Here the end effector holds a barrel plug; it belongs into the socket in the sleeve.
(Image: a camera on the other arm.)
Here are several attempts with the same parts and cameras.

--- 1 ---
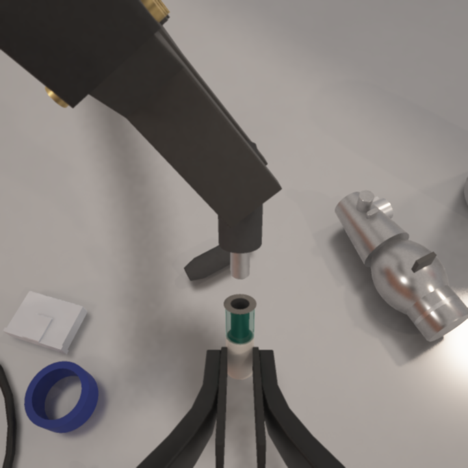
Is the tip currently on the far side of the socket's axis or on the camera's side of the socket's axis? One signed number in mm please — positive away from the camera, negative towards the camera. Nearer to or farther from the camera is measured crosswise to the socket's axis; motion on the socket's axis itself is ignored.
0.0
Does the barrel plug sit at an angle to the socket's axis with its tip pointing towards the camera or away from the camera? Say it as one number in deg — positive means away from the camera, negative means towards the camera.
0.0
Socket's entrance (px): [240, 303]

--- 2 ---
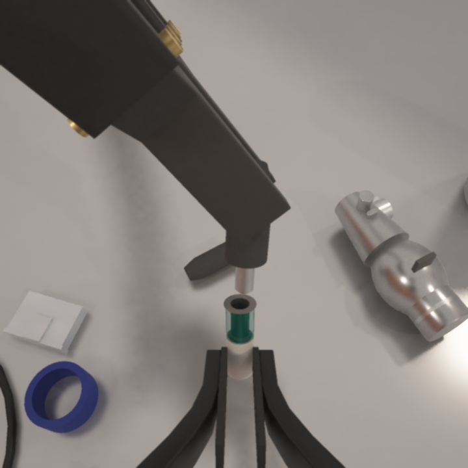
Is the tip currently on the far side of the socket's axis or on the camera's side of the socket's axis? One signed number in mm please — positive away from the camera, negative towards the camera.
0.1
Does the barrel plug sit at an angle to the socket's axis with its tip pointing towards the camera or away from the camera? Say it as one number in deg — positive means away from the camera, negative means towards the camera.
-1.5
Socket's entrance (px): [240, 303]

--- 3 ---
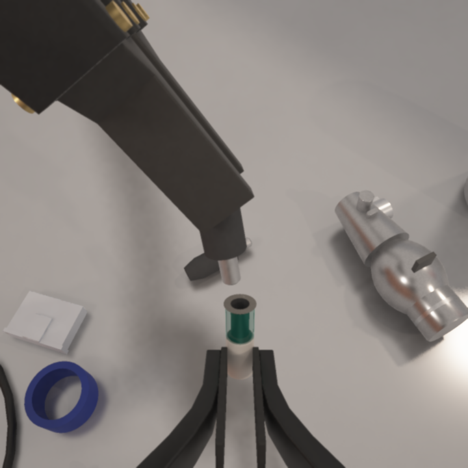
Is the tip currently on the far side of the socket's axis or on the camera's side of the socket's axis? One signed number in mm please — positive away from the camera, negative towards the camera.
-0.1
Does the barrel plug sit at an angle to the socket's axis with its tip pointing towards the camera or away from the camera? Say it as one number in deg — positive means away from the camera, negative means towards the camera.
-0.2
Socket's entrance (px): [240, 303]

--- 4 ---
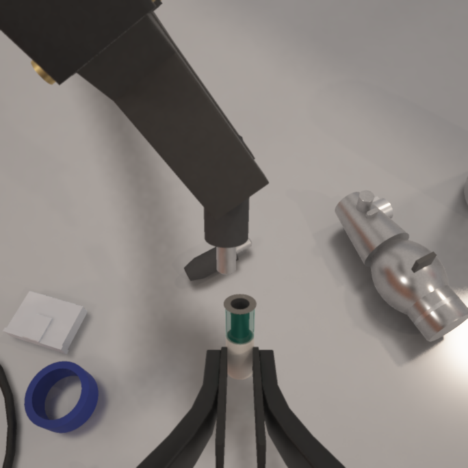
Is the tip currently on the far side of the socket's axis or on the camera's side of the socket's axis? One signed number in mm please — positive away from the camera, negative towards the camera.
-0.4
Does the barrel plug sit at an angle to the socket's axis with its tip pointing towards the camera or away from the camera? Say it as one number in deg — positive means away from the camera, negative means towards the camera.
-0.1
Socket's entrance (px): [240, 303]

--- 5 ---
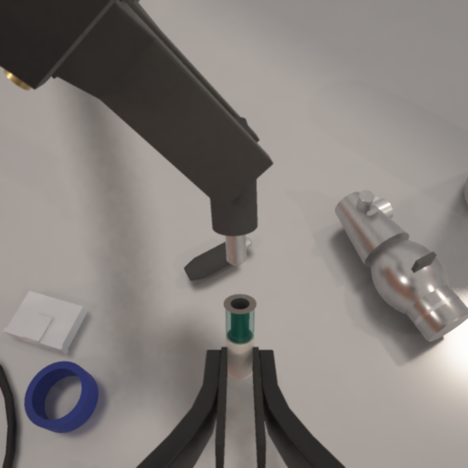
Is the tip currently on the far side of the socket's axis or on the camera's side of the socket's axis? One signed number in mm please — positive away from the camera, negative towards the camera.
-3.2
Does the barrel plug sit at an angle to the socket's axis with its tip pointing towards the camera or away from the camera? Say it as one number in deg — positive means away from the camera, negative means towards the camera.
-0.9
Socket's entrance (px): [240, 303]
